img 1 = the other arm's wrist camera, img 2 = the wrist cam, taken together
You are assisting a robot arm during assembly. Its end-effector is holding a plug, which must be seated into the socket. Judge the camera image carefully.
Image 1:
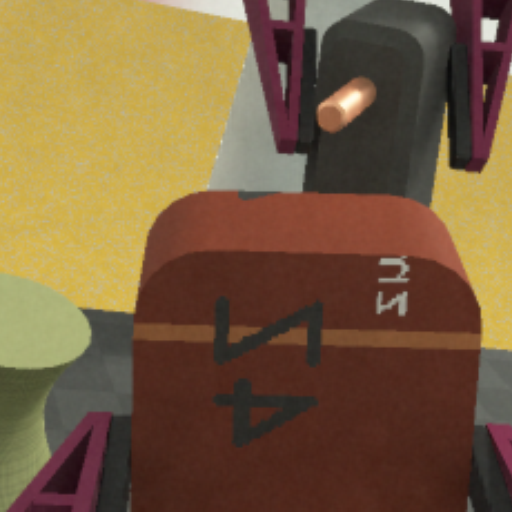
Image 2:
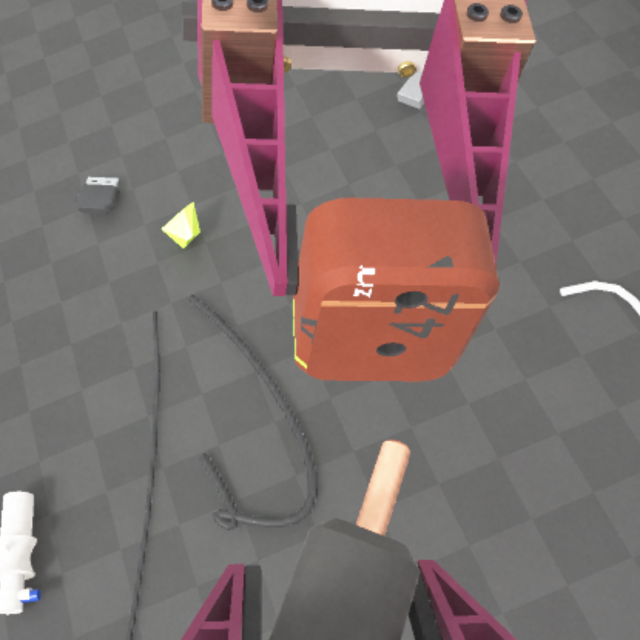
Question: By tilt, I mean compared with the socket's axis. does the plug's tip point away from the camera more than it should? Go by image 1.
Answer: no
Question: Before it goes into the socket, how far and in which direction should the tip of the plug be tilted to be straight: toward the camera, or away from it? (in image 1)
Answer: 7° away from the camera
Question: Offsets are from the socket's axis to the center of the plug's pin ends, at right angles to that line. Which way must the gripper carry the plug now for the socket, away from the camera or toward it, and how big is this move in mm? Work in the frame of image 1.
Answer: Away from the camera, 4 mm.
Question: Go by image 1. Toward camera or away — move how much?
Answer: 4 mm away from the camera.
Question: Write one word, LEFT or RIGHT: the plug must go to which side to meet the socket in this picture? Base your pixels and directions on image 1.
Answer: LEFT
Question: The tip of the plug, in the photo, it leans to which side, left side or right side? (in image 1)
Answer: left
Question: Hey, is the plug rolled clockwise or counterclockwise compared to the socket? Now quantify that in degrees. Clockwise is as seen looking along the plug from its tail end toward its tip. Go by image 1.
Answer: 4 degrees counterclockwise
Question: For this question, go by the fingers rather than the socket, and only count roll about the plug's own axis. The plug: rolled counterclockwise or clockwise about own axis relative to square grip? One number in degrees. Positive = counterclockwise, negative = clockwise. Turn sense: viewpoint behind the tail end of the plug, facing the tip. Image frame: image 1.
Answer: 0
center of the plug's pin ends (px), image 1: (321, 183)
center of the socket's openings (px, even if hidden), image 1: (287, 321)
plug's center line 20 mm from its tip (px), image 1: (362, 144)
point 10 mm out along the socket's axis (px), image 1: (283, 280)
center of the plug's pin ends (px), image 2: (390, 465)
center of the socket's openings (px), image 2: (400, 326)
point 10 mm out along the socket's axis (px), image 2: (406, 374)
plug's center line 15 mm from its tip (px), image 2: (361, 554)
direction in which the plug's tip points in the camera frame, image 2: [0.36, -0.79, 0.49]
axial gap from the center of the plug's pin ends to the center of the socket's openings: 29 mm
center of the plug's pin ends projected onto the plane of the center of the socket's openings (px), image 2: (375, 312)
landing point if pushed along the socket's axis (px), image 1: (339, 282)
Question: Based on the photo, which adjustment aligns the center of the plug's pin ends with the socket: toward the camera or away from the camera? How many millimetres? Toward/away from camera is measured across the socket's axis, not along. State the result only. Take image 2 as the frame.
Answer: 6 mm away
